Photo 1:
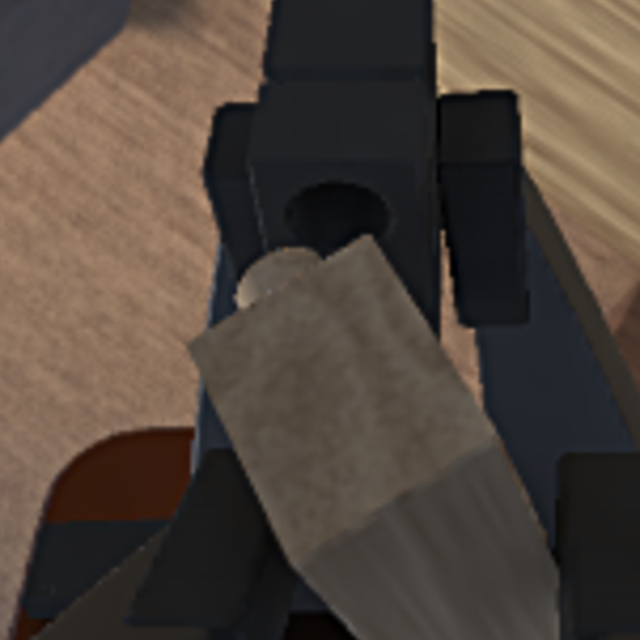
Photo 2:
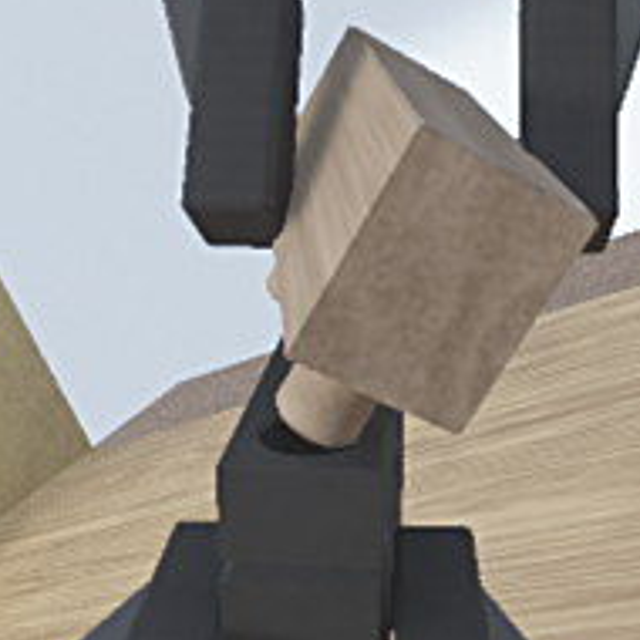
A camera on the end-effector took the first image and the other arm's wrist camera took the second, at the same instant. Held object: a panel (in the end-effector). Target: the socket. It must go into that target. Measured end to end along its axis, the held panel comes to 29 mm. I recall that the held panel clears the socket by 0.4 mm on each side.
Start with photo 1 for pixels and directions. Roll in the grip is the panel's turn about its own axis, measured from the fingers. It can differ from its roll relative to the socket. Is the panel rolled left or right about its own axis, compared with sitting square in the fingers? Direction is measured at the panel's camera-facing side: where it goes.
left

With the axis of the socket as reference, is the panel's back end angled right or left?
right

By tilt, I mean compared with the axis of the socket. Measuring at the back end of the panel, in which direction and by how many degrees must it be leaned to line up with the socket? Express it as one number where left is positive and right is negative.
+29°

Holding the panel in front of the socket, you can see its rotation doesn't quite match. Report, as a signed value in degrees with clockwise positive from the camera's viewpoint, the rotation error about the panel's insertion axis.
-13 degrees

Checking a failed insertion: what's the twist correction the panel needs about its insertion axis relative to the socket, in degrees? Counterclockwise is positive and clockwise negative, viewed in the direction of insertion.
-13°

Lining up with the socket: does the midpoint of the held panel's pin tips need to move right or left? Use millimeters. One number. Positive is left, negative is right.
-2.0

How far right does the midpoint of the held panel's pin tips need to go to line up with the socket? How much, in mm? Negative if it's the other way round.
2.0

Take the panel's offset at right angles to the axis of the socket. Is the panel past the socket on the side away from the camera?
Yes

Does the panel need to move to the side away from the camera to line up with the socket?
No

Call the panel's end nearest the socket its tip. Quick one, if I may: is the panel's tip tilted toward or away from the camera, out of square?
Away

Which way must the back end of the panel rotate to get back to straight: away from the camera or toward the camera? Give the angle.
Away from the camera, 6°

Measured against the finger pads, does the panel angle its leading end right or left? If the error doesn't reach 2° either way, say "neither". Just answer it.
left
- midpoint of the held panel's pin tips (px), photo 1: (327, 356)
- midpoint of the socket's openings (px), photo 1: (353, 316)
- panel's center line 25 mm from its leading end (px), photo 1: (456, 584)
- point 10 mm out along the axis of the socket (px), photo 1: (344, 411)
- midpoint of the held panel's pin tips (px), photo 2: (302, 355)
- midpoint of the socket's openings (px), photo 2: (327, 377)
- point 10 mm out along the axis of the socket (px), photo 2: (327, 282)
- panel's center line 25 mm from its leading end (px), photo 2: (431, 136)
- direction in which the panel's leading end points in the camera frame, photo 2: [-0.49, 0.82, 0.28]
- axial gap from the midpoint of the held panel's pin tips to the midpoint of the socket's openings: 3.0 mm
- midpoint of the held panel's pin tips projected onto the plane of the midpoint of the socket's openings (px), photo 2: (302, 384)
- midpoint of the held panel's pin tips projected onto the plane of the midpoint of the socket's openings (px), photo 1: (330, 329)

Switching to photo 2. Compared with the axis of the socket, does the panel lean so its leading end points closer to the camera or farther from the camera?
farther
